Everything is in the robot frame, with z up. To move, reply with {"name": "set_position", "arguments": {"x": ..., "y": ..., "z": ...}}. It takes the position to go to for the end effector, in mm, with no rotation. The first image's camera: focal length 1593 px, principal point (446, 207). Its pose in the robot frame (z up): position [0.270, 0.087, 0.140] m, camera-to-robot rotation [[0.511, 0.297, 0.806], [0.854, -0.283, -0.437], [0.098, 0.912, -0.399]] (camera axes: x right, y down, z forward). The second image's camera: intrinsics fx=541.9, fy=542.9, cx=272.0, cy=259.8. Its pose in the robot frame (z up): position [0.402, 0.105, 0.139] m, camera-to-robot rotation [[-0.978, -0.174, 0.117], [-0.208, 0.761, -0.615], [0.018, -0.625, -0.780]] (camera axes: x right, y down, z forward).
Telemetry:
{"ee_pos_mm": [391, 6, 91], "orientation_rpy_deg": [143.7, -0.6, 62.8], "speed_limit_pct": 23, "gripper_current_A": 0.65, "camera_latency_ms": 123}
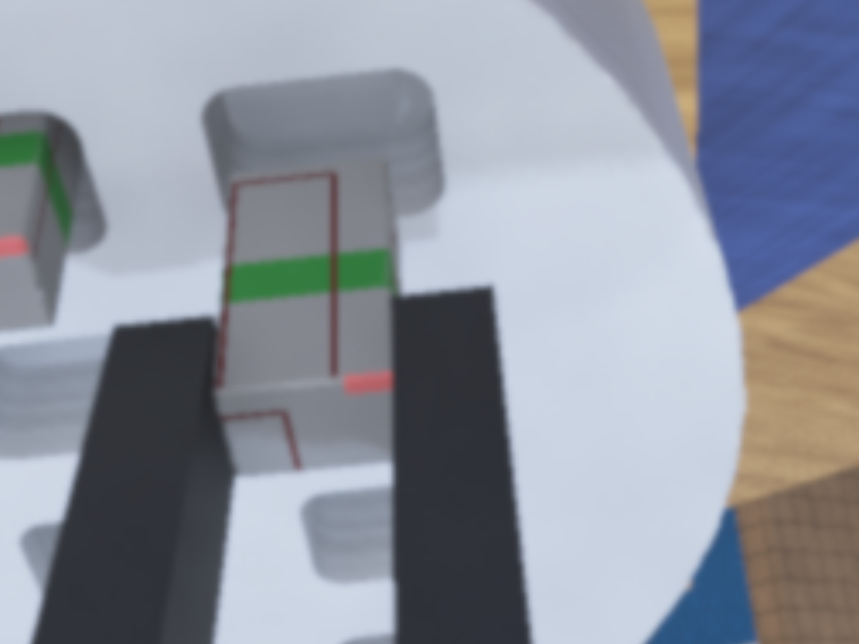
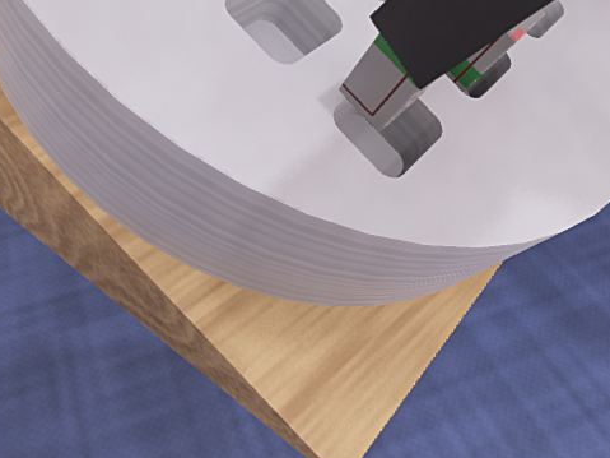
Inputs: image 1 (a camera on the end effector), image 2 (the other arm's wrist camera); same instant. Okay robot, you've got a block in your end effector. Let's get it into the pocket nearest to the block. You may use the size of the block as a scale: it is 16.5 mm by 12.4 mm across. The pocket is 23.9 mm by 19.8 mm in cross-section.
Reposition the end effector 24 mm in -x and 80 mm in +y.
{"name": "set_position", "arguments": {"x": 367, "y": 86, "z": 91}}
